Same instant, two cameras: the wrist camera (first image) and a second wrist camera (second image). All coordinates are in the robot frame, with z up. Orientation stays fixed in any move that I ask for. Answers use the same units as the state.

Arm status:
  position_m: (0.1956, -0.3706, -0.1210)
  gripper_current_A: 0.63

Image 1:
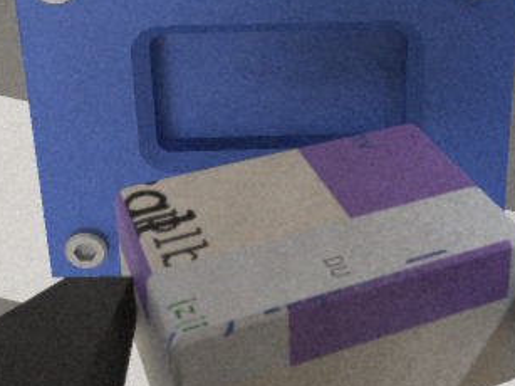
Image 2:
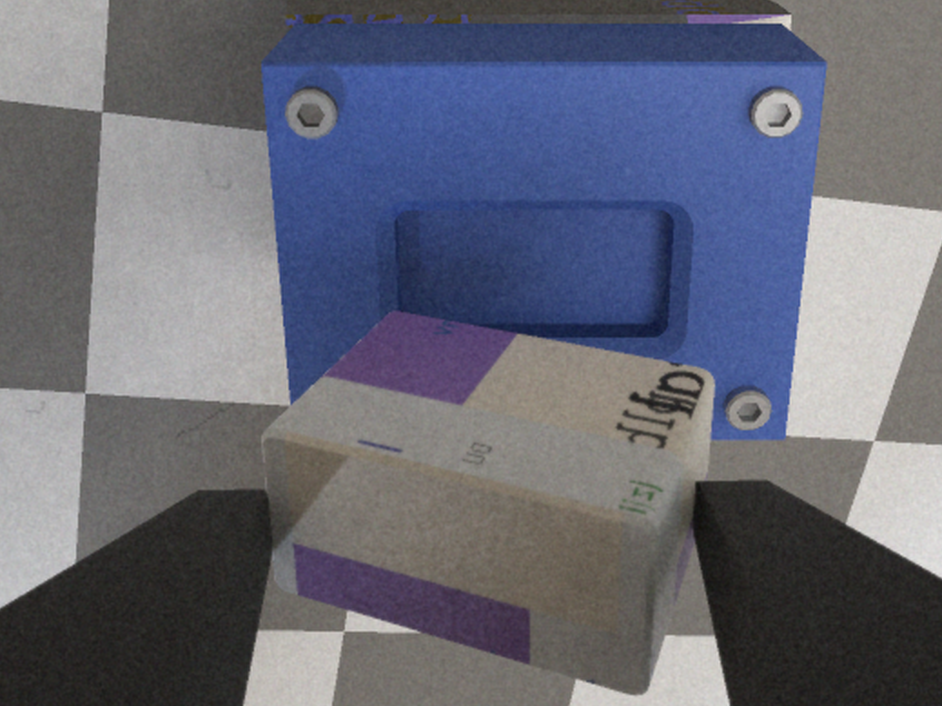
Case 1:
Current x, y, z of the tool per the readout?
(0.1956, -0.3706, -0.1210)
